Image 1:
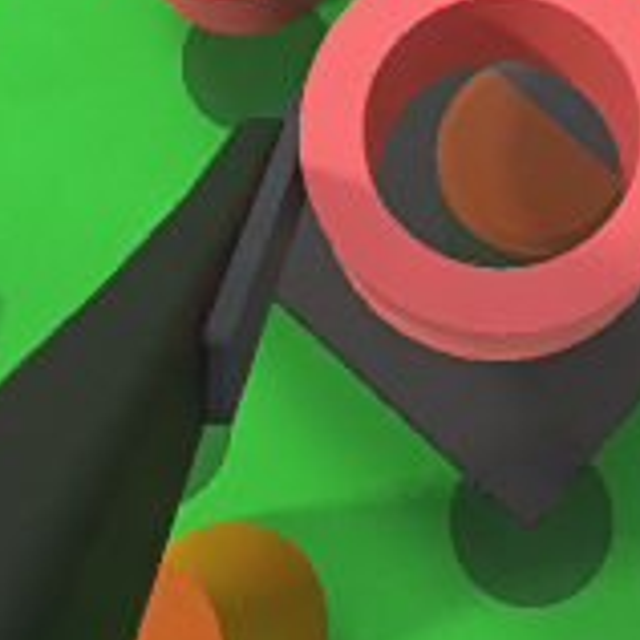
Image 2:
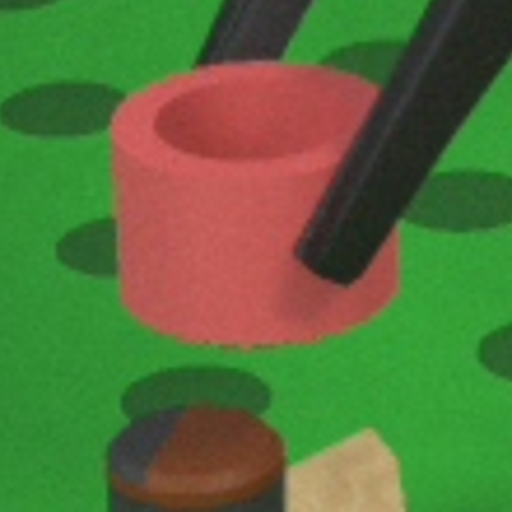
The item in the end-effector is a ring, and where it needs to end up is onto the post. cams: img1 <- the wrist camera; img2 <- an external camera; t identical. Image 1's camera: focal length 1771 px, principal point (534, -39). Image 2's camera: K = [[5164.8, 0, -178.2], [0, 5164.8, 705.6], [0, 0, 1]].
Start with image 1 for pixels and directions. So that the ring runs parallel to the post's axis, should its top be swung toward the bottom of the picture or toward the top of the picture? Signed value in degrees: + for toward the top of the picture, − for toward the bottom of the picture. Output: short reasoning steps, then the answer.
Bottom at (499, 180)
20 mm back along its center line: (502, 128)
If it were straight, that would be at (502, 128)
The difference has a component of 0.0 px toward the top of the picture
At about 12.69 px/mm, that's 0.0 / 12.69 = 0.0 mm
Its top leans asin(0.0 / 20) = 0° that way
So: 0
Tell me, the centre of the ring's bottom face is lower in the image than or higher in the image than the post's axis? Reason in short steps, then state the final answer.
Bottom at (499, 180), post at (539, 150)
Gap along the axis ≈ 19.7 mm
Pushed straight on, it lands at (497, 219)
Its miss has a component of 70.0 px toward the bottom of the picture
Scale that way ≈ 9.98 px/mm
Offset = 70.0 / 9.98 = 7.0 mm
So: Lower
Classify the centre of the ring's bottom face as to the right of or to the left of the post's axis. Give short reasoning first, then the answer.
Bottom at (499, 180), post at (539, 150)
Gap along the axis ≈ 19.7 mm
Pushed straight on, it lands at (497, 219)
Its miss has a component of 41.2 px to the left
Scale that way ≈ 10.1 px/mm
Offset = 41.2 / 10.1 = 4.1 mm
So: Left
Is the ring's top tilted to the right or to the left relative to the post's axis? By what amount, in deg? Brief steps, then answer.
Bottom at (499, 180)
20 mm back along its center line: (502, 128)
If it were straight, that would be at (502, 128)
The difference has a component of 0.0 px to the right
At about 12.97 px/mm, that's 0.0 / 12.97 = 0.0 mm
Its top leans asin(0.0 / 20) = 0° that way
So: 0°
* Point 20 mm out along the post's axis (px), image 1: (546, 101)
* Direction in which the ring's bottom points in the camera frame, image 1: [-0.03, 0.32, 0.95]
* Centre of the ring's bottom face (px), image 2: (258, 284)
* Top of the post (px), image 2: (193, 439)
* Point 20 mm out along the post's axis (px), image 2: (186, 281)
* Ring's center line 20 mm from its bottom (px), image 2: (251, 121)
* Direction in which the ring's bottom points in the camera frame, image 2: [0.08, 0.86, 0.51]
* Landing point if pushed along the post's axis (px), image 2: (264, 439)
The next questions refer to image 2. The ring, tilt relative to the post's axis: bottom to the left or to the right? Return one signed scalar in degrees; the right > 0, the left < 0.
0
